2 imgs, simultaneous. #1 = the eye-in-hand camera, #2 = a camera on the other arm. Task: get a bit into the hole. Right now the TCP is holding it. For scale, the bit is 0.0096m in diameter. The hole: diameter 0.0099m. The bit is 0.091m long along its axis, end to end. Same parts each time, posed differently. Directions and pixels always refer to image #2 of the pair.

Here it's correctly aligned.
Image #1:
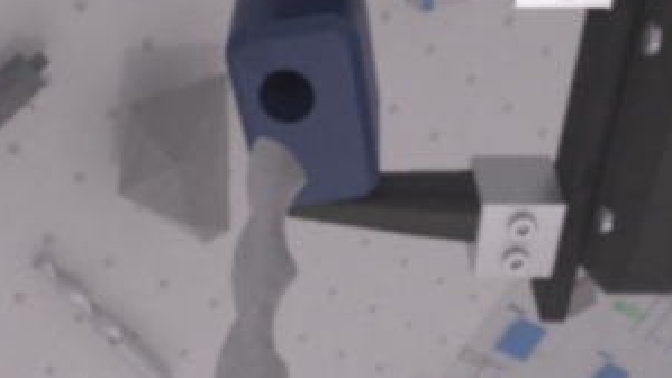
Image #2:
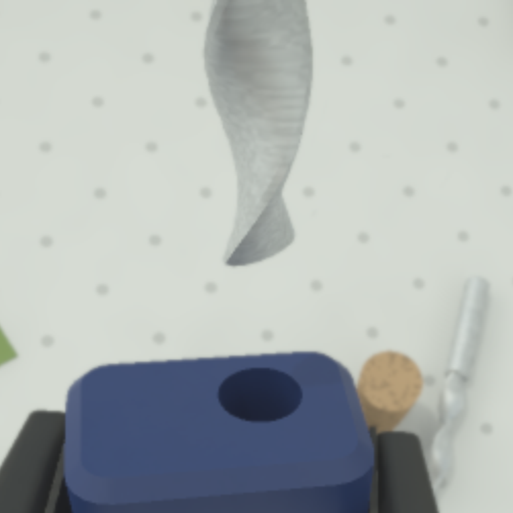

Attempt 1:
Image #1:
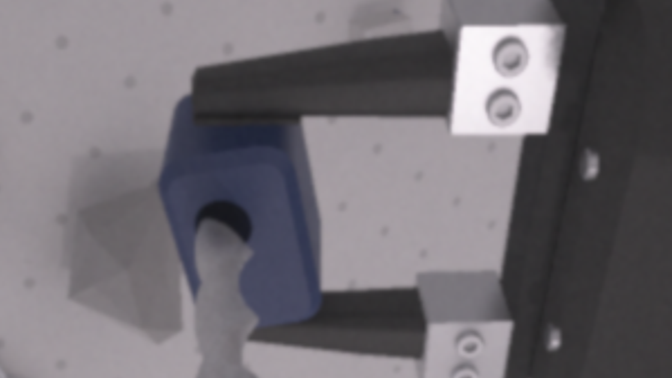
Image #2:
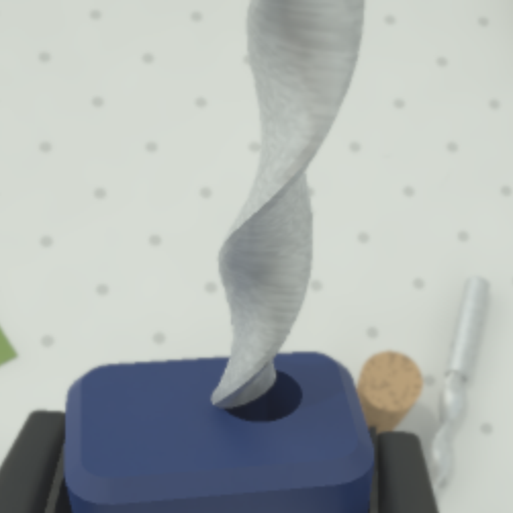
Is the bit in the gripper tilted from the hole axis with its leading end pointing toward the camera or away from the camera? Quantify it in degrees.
6 degrees away
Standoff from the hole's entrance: 0.9 mm

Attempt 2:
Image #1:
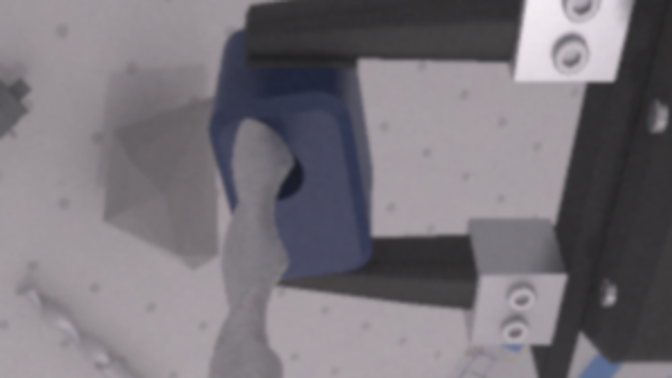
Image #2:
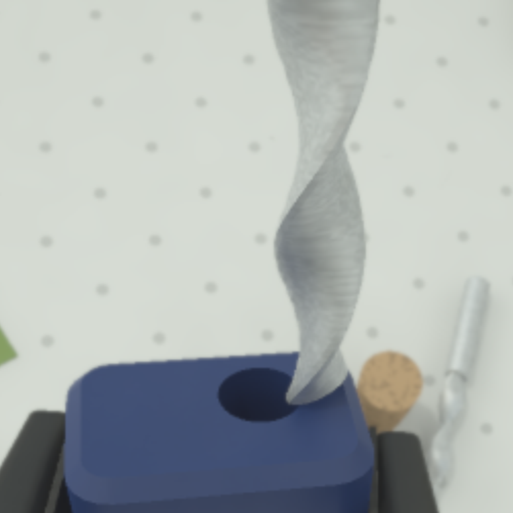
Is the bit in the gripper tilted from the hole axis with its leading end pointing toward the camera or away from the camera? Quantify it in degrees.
1 degree away
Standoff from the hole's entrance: 0.9 mm

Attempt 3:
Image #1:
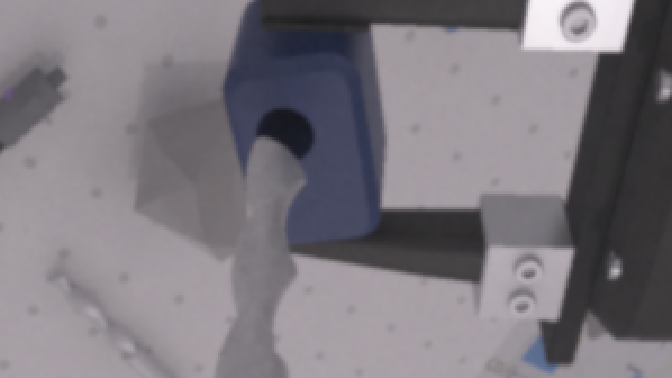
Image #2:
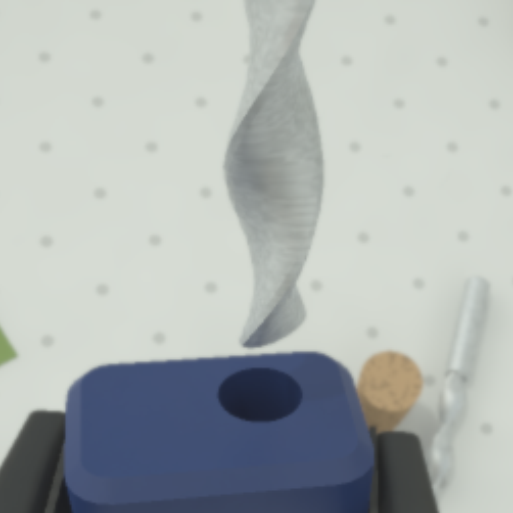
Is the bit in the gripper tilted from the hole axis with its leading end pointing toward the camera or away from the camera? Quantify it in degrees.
2 degrees away
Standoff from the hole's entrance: 9.6 mm
